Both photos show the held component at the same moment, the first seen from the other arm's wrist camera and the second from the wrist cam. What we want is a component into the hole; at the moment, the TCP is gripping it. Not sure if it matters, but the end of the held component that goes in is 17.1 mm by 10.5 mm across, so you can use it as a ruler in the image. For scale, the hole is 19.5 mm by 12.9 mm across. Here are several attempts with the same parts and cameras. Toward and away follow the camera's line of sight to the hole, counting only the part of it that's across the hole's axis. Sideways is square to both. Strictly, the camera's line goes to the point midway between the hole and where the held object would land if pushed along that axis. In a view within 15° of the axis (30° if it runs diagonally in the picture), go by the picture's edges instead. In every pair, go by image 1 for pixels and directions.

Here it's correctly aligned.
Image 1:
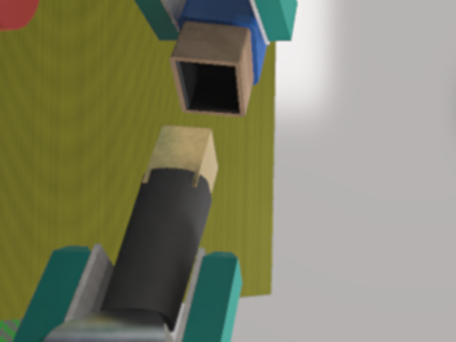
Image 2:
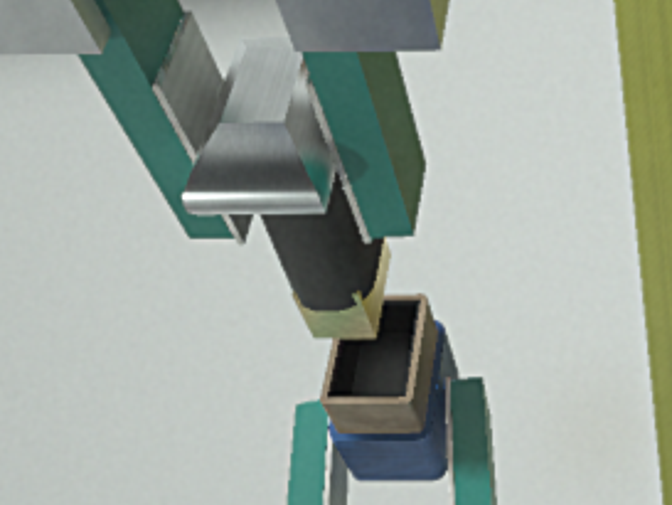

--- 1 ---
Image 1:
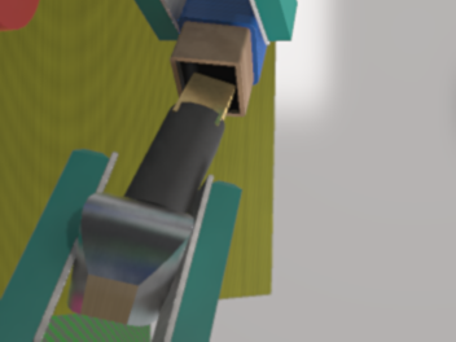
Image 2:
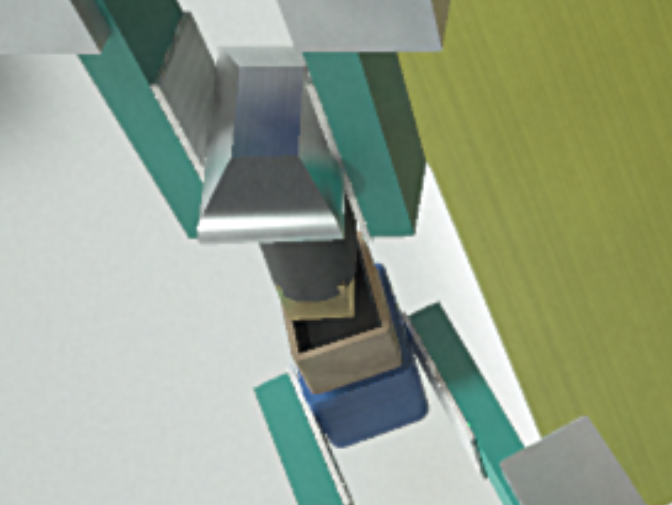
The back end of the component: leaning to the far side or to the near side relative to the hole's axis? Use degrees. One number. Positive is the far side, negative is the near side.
-10.6

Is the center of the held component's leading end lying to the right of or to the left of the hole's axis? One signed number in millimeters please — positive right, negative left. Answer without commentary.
+0.5

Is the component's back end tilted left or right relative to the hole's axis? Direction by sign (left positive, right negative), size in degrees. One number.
+6.9

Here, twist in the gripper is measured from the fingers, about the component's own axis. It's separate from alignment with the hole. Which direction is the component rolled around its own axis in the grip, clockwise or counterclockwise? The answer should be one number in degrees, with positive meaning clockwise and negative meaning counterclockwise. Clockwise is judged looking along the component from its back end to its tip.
-6.1
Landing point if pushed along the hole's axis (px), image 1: x=210, y=94

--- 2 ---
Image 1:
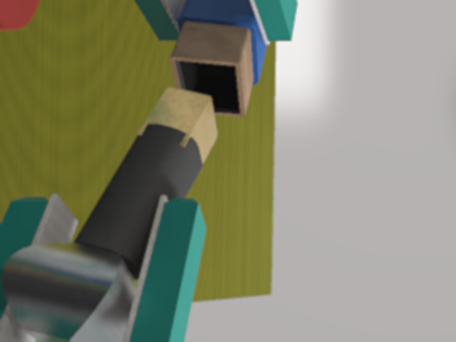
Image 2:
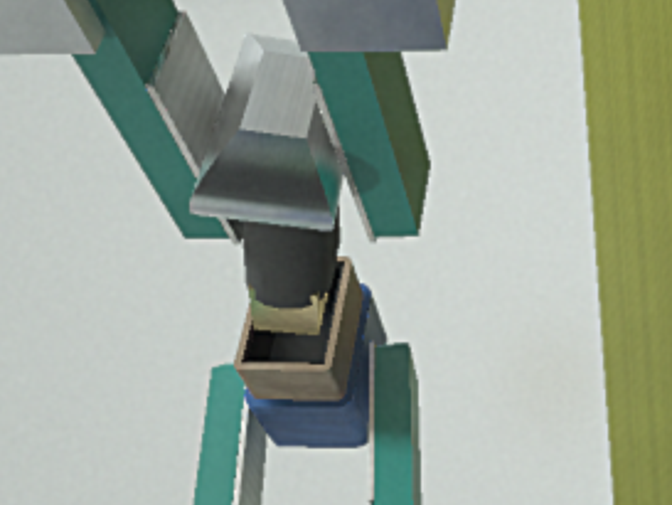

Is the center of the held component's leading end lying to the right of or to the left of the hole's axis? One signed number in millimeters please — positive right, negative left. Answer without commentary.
-1.8

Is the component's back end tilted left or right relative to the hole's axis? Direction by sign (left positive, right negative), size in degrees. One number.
+10.8

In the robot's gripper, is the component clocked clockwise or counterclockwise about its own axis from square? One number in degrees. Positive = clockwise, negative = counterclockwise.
0.0
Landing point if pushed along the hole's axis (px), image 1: x=202, y=88

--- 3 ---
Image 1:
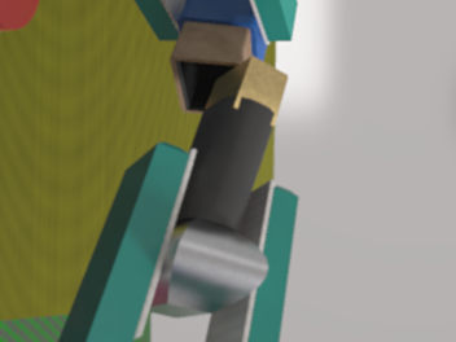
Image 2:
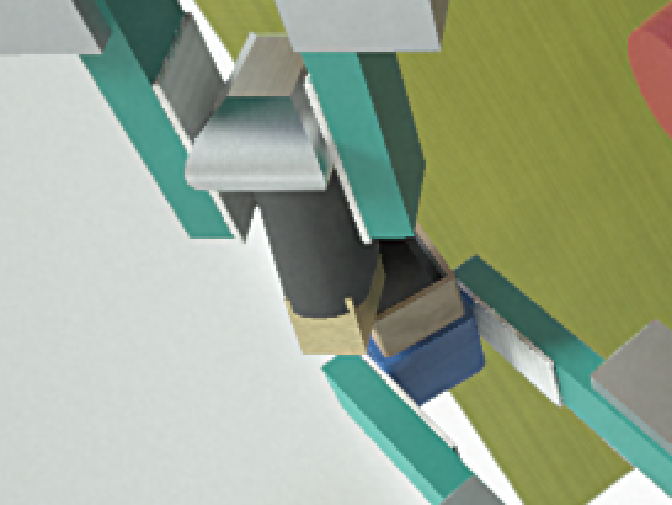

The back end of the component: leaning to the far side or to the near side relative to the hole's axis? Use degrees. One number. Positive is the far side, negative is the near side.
+7.8

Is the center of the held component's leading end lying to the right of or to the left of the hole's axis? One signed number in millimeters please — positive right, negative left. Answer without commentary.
+9.2

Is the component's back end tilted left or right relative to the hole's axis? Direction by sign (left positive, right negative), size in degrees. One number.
+4.2

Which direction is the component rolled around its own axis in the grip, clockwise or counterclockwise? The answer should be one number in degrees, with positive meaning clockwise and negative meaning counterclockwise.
-0.1
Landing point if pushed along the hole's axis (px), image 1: x=253, y=71
